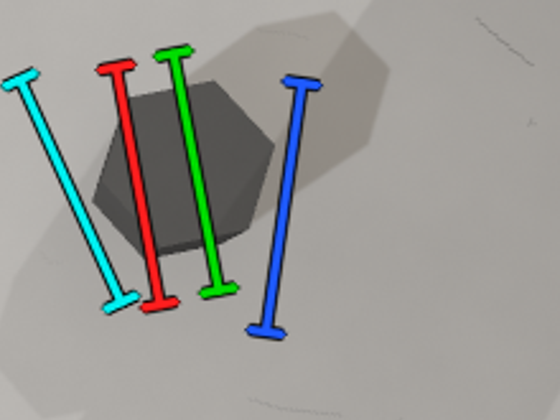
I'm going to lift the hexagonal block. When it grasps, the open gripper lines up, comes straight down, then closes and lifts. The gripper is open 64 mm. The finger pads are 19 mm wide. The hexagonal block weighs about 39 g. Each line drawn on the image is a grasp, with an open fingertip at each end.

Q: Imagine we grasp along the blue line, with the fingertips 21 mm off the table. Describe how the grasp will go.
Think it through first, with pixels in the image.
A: Open fingertips: (266, 332) and (302, 83)
Way in: clear.
The fingers overlap it by 15 mm from their tips.
They meet a corner or a slope.
That's too steep for friction to hold.
Answer: It slips out as the fingers close.
